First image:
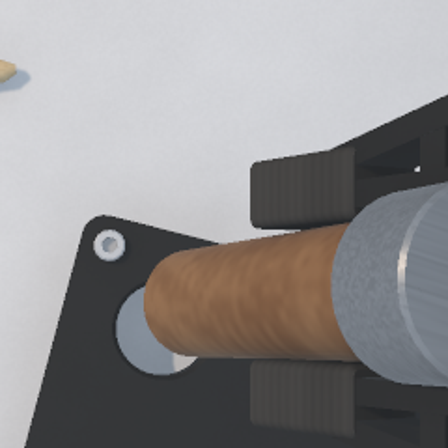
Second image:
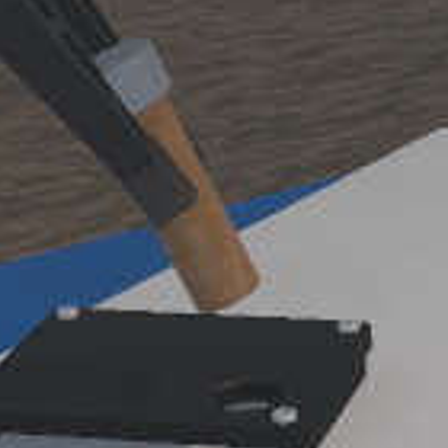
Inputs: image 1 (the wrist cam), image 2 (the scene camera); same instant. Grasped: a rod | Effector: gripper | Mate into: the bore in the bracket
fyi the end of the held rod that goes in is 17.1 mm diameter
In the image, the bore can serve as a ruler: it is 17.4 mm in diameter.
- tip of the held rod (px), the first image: x=192, y=303
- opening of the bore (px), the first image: x=163, y=329
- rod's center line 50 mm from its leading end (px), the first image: x=399, y=288
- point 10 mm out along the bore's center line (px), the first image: x=169, y=329
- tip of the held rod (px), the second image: x=228, y=294
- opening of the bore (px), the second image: x=247, y=394
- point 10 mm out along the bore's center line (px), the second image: x=243, y=357
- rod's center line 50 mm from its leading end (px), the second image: x=134, y=114
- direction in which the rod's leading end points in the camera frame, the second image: [0.42, 0.84, 0.33]
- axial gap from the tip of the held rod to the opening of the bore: 28 mm
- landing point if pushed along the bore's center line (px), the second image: x=238, y=401
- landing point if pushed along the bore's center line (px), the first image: x=174, y=306

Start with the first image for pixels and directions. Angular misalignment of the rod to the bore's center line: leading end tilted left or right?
left

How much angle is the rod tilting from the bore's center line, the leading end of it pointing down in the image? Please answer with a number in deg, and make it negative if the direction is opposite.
+1

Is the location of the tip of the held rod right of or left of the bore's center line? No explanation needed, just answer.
right

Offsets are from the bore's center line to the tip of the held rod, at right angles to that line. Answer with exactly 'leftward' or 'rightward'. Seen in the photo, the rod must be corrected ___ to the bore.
leftward

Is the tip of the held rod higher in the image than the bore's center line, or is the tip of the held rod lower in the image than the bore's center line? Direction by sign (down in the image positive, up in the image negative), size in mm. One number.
-4

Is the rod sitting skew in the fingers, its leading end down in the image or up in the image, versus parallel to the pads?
down

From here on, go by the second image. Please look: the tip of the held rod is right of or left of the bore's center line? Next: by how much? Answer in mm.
left, 2 mm

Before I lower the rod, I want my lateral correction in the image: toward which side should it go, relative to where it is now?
The right.
